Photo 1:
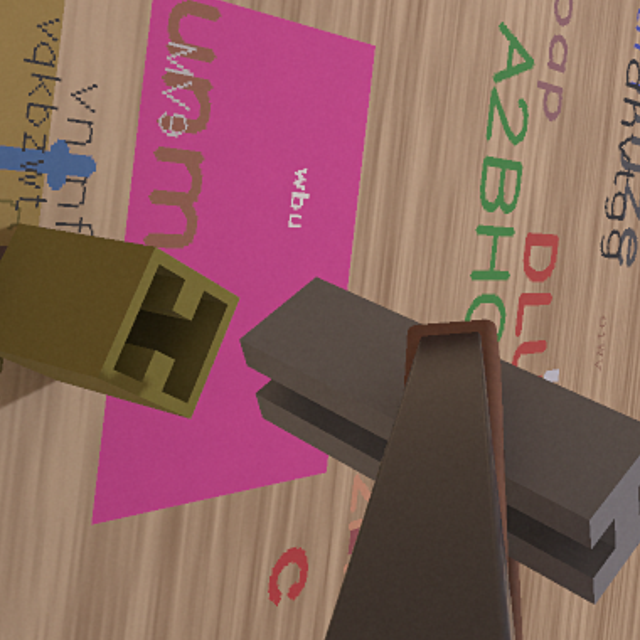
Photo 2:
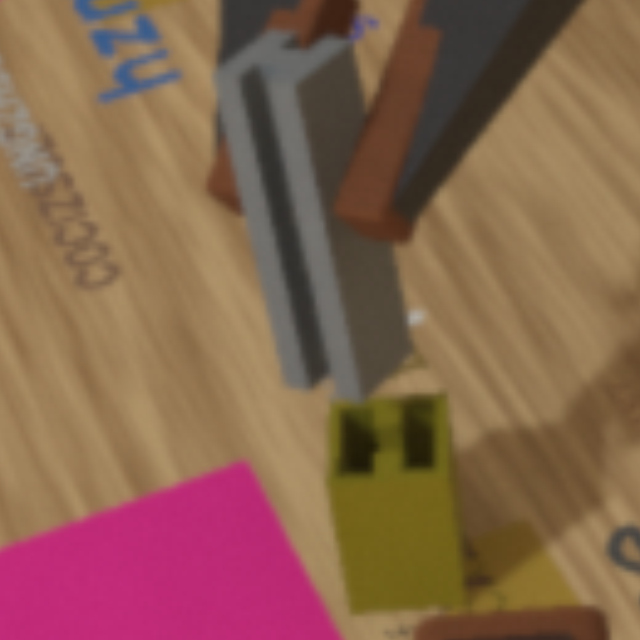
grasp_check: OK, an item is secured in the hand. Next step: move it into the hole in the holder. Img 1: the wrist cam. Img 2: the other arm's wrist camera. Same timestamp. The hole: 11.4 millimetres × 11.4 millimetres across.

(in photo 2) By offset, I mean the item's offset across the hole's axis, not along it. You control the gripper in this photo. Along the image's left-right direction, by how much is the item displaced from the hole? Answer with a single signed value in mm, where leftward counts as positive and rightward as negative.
+3.0 mm
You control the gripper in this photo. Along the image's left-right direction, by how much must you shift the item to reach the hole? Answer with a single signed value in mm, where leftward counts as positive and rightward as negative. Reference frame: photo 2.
-3.0 mm
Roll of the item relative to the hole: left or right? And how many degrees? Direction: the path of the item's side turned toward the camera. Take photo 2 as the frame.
Left, 31 degrees
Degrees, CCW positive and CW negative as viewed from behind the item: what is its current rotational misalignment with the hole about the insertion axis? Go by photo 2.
-31°
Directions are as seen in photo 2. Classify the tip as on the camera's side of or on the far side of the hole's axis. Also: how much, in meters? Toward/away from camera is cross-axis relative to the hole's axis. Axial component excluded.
Camera's side, 0.0016 m
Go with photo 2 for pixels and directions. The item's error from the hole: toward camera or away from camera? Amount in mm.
Toward camera, 1.6 mm.
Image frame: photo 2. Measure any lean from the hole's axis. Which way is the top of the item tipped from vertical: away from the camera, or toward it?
away
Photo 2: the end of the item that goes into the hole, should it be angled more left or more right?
left
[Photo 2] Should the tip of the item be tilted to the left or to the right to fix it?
The tip should be tilted to the left.
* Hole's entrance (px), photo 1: (173,335)
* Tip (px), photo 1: (289,347)
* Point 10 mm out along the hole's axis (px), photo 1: (243,351)
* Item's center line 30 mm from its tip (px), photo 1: (534,470)
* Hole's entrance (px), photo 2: (387,438)
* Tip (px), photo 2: (350,369)
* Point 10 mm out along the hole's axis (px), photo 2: (377,375)
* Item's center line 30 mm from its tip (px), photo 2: (299,134)
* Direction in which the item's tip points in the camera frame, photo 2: [0.14, 0.84, 0.52]
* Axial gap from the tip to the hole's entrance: 0.0131 m
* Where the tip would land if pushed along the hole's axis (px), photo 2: (364,451)
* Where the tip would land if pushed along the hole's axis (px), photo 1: (197,326)
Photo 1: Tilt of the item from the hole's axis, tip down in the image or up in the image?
Up
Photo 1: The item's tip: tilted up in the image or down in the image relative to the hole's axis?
Up
